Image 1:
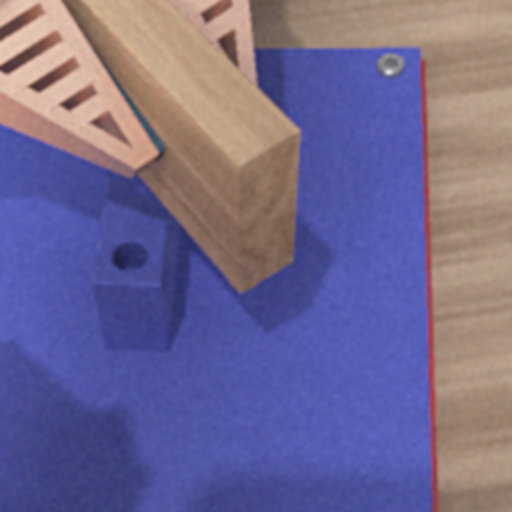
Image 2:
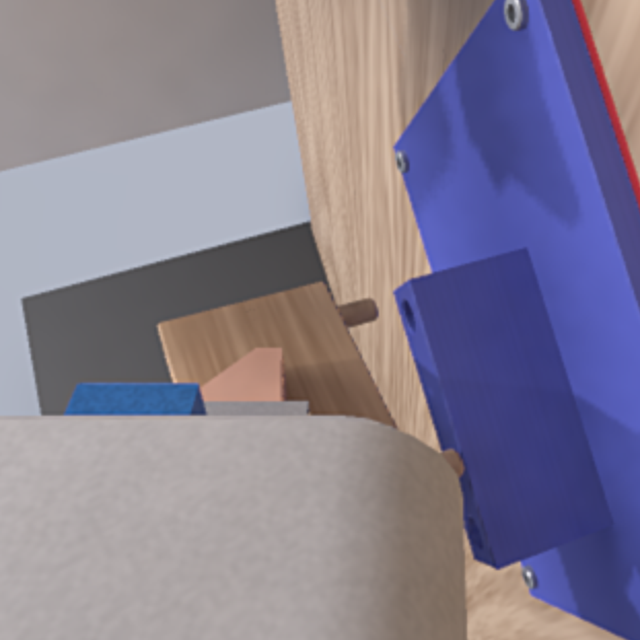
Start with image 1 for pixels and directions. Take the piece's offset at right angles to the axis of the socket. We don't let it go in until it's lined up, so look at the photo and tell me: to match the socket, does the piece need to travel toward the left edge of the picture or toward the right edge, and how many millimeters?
Toward the left edge, 5.0 mm
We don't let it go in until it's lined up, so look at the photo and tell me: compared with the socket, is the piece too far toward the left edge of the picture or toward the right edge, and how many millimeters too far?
Toward the right edge, 5.0 mm
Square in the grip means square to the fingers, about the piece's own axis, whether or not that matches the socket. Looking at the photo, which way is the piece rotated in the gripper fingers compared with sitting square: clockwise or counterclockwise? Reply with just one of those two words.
clockwise
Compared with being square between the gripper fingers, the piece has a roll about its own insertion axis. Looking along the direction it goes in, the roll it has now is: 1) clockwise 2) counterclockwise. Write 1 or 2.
1
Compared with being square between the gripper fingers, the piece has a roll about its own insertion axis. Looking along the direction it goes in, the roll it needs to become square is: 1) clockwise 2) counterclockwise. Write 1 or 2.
2
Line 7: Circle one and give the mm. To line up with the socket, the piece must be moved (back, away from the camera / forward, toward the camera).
Back, away from the camera, 9.2 mm
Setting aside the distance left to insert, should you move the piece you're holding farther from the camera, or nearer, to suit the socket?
Farther
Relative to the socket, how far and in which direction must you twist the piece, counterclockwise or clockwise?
Twist it 38° clockwise.
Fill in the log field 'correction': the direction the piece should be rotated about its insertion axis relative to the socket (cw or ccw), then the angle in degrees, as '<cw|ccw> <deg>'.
cw 38
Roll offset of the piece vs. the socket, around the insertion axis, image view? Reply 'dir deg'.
ccw 38
